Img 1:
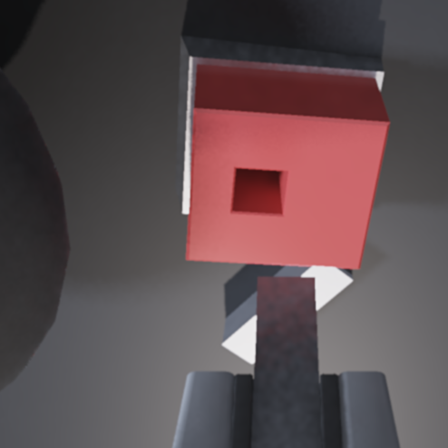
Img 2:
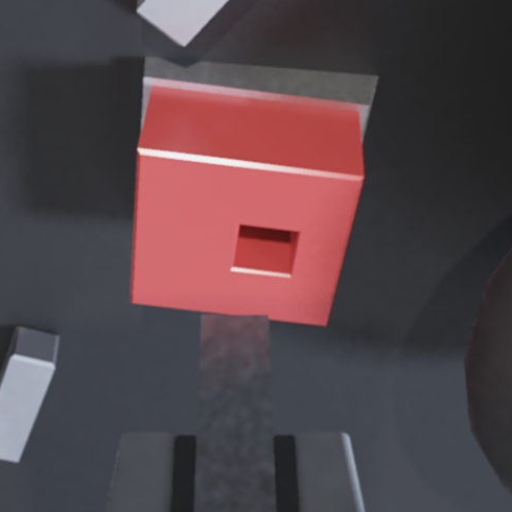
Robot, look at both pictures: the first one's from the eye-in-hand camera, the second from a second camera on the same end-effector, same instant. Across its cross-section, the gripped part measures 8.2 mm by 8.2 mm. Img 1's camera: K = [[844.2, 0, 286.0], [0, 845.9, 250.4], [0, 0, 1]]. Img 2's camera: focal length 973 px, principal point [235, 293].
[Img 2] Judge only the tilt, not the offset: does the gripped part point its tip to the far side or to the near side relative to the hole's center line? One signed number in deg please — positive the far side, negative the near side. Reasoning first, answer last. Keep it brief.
If it were straight, the gripped part would be seen about 47° from end-on
It's seen about 43° from end-on
Its rear end leans 47 - 43 = 4° to the near side, so its tip points to the far side
So: +4

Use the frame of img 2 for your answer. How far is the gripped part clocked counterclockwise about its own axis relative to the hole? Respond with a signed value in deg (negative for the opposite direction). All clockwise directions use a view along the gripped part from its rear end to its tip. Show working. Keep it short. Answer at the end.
Across its tip, its midline runs from [206, 335] to [263, 335]
Matched to the hole, that would run from [206, 333] to [263, 338]
So it's rolled about 6° counterclockwise
So: +6

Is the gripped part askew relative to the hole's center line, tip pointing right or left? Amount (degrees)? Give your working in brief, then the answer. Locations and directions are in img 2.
Tip at [235, 335]
20 mm back along its center line: [235, 459]
If it were straight, that would be at [224, 466]
The difference has a component of 9.8 px right
At about 9.04 px/mm, that's 9.8 / 9.04 = 1.1 mm
Its rear end leans asin(1.1 / 20) = 3° that way, so its tip points left
So: left, 3°

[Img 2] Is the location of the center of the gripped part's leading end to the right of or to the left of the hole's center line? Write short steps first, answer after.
Tip at [235, 335], hole at [264, 251]
Gap along the axis ≈ 21.1 mm
Pushed straight in, it lands at [243, 227]
Its miss has a component of 23.0 px left
Scale that way ≈ 7.0 px/mm
Offset = 23.0 / 7.0 = 3.3 mm
So: left

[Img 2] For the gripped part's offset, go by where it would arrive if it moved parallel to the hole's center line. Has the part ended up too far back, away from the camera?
No

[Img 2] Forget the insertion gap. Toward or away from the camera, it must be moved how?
Away from the camera
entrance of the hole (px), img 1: [259, 192]
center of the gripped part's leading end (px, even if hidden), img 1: [286, 295]
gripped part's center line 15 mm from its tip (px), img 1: [286, 373]
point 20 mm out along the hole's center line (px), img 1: [264, 268]
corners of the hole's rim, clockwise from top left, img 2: [239, 225], [298, 232], [289, 275], [232, 269]
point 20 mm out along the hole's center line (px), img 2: [259, 353]
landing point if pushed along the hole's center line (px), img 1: [279, 213]

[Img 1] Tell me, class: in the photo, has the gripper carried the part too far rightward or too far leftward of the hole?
It has carried it too far rightward.

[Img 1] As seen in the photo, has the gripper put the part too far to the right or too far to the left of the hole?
It has put it too far to the right.
